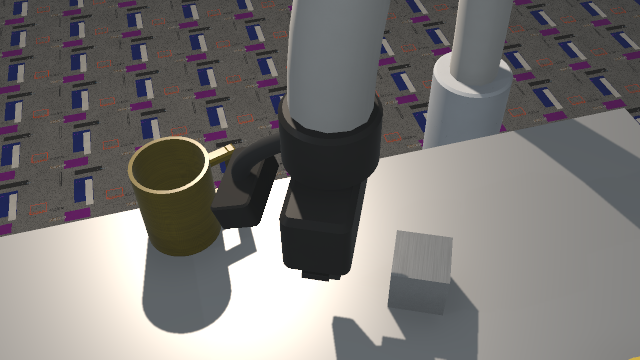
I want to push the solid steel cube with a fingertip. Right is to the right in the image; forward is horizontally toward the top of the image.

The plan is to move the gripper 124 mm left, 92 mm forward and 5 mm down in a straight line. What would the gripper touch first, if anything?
The mug
